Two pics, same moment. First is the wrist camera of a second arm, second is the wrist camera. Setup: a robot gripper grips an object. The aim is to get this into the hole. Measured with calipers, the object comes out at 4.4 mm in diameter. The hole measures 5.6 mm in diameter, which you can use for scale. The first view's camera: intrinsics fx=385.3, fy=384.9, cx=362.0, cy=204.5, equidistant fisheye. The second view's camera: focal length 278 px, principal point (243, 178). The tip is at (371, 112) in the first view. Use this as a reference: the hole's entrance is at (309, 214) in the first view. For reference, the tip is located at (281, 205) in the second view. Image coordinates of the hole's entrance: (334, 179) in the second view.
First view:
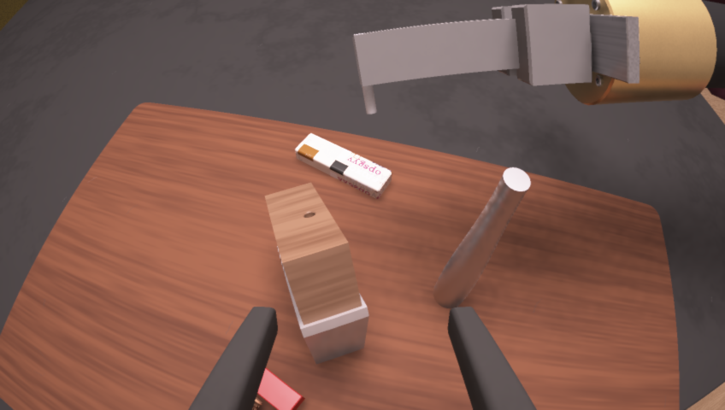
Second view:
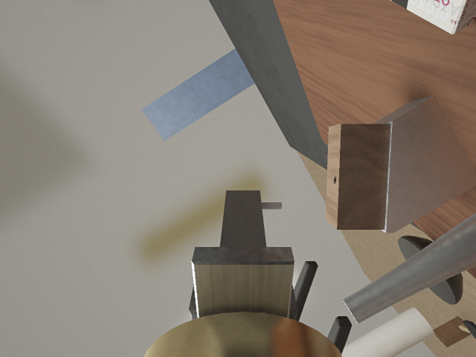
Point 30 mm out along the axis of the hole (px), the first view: (294, 155)
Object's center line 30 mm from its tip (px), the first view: (360, 43)
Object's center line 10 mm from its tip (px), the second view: (265, 205)
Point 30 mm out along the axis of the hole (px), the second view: (293, 179)
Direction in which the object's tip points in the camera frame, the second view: [1.00, 0.00, 0.00]
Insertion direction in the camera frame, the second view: [1.00, 0.00, 0.00]
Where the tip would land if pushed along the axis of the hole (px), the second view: (352, 205)
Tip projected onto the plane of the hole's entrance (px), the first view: (385, 203)

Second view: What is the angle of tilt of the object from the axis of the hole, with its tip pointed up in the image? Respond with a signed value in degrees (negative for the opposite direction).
0

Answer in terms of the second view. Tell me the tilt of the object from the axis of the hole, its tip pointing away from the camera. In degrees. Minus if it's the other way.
0

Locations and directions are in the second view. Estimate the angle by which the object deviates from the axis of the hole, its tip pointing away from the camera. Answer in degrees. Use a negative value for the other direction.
0

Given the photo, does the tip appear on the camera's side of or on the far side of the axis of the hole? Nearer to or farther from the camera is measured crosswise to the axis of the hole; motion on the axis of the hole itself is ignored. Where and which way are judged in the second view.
Camera's side

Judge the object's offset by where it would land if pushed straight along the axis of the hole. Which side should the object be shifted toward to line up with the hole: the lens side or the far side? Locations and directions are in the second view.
the far side

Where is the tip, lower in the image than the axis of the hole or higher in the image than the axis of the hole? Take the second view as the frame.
Lower

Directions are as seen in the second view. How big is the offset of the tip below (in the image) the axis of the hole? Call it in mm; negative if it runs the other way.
17

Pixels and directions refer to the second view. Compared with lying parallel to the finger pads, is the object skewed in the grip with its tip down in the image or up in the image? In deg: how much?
0°

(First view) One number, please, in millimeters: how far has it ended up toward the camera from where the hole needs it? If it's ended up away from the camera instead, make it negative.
+5 mm

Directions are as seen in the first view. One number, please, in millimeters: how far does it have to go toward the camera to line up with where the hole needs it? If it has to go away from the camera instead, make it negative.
-5 mm
